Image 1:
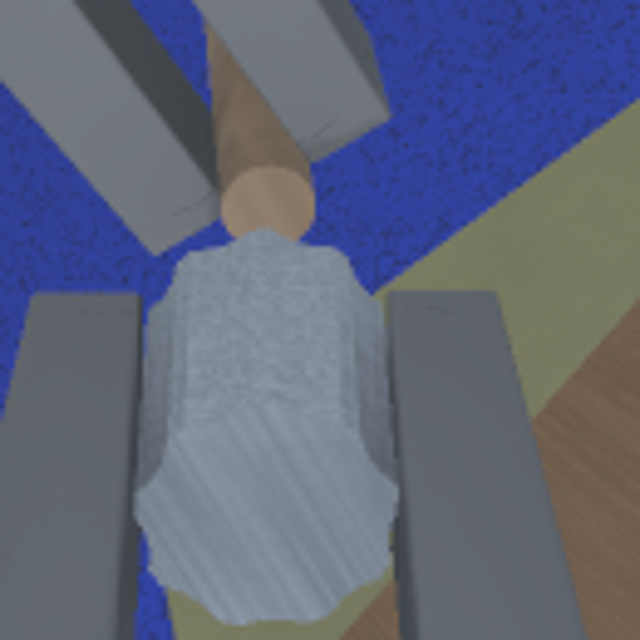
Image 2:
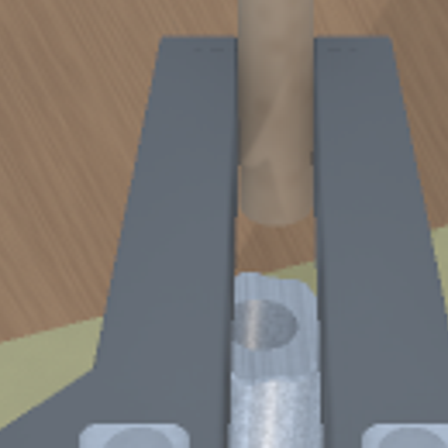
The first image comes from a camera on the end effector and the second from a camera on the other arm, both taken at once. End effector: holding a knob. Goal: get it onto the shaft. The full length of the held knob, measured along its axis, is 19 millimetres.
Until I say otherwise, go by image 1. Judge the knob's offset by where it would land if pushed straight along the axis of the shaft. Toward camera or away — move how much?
1 mm toward the camera.
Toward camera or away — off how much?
1 mm away from the camera.
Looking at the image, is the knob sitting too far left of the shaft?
Yes
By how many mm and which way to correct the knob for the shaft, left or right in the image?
1 mm right
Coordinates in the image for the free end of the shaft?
[268, 208]
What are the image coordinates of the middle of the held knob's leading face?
[265, 330]
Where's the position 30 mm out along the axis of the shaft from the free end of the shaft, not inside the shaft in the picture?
[300, 463]
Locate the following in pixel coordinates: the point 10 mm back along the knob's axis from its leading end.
[266, 423]
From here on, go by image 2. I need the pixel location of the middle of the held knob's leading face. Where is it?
[260, 324]
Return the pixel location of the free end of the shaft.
[276, 202]
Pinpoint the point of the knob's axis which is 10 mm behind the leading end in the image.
[254, 410]
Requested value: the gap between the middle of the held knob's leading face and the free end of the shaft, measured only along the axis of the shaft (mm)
14 mm
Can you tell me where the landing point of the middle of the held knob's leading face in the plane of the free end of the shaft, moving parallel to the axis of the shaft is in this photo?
[259, 199]
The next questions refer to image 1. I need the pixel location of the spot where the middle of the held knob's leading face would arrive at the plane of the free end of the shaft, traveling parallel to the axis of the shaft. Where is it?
[253, 223]
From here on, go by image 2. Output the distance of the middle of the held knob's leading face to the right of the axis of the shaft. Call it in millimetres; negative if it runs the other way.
-2
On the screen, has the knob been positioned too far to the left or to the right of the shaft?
It has been positioned too far to the left.
